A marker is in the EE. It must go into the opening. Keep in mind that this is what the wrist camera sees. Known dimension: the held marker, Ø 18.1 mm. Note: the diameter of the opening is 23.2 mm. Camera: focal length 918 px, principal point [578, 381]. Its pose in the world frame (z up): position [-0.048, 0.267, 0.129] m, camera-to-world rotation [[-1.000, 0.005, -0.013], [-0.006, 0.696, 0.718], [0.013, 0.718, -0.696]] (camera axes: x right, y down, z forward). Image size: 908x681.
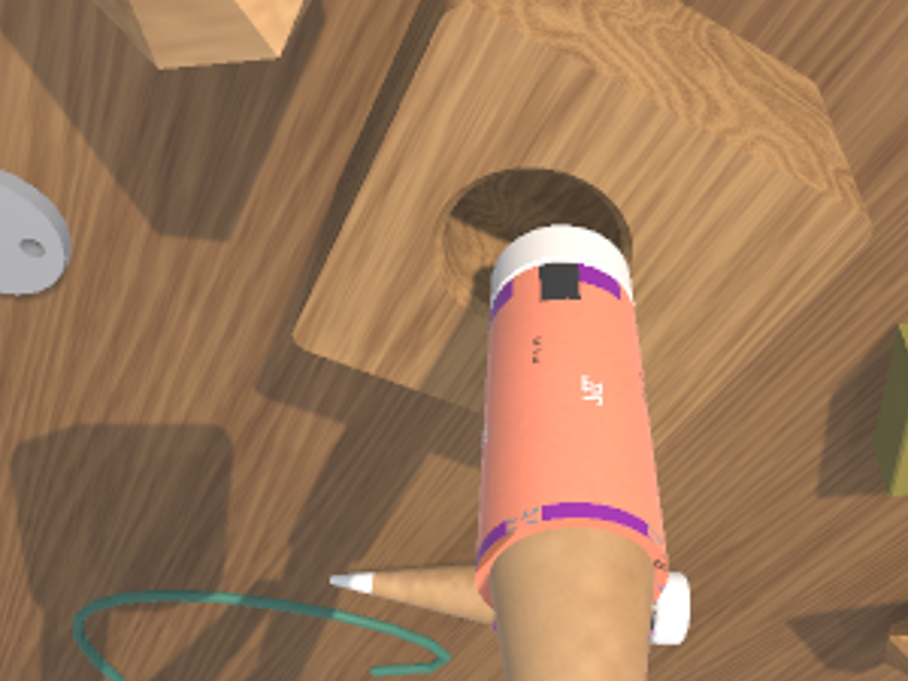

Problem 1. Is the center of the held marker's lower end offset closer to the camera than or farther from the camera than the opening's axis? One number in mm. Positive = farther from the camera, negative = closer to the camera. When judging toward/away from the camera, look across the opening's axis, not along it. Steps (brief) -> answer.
Leading end at [561, 279], opening at [532, 254]
Gap along the axis ≈ 0.7 mm
Pushed straight in, it lands at [561, 276]
Its miss has a component of 21.4 px farther from the camera
Scale that way ≈ 6.04 px/mm
Offset = 21.4 / 6.04 = 3.5 mm
=> 3.5
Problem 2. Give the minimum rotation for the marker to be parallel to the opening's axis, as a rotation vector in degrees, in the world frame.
[-3, 1, 0]
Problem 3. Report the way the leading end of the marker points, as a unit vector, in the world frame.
[0.02, 0.06, -1.00]
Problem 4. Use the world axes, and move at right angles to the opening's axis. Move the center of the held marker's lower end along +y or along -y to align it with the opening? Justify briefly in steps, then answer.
Move right ≈ -3.8 mm, along [-1.00, 0.03, 0.00]
Move farther from the camera ≈ -3.5 mm, along [0.03, 1.00, 0.00]
y: -3.8 × 0.03 + -3.5 × 1.0 = -3.6 mm
=> -y
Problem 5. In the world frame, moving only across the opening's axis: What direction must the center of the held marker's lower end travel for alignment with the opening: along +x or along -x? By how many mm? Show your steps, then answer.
Move right ≈ -3.8 mm, along [-1.00, 0.03, 0.00]
Move farther from the camera ≈ -3.5 mm, along [0.03, 1.00, 0.00]
x: -3.8 × -1.0 + -3.5 × 0.03 = 3.7 mm
=> 3.7 mm +x
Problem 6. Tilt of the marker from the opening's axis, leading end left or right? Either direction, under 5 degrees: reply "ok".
ok
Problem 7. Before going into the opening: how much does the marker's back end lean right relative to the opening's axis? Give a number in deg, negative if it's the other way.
1
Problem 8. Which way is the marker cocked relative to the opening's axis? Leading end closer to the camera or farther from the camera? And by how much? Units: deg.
3 degrees farther
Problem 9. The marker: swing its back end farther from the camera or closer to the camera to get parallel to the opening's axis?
Farther
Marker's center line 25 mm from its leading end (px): [566, 413]
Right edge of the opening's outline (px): [621, 256]
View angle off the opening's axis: 38 degrees
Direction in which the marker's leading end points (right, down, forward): [-0.04, -0.68, 0.74]
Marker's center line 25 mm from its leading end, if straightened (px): [560, 422]
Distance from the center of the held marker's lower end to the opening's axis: 5.2 mm
